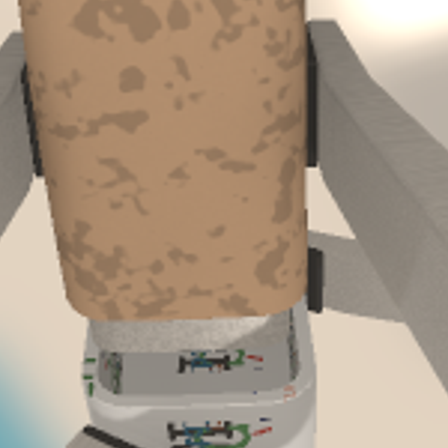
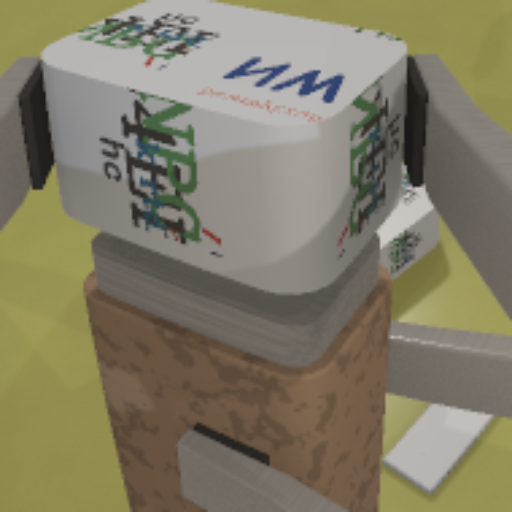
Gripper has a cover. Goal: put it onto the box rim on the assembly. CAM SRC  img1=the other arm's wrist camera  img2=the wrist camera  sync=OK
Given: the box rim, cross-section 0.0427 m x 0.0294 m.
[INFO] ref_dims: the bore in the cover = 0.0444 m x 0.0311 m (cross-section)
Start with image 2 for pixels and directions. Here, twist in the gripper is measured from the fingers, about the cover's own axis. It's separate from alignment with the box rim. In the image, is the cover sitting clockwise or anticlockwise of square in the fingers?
clockwise
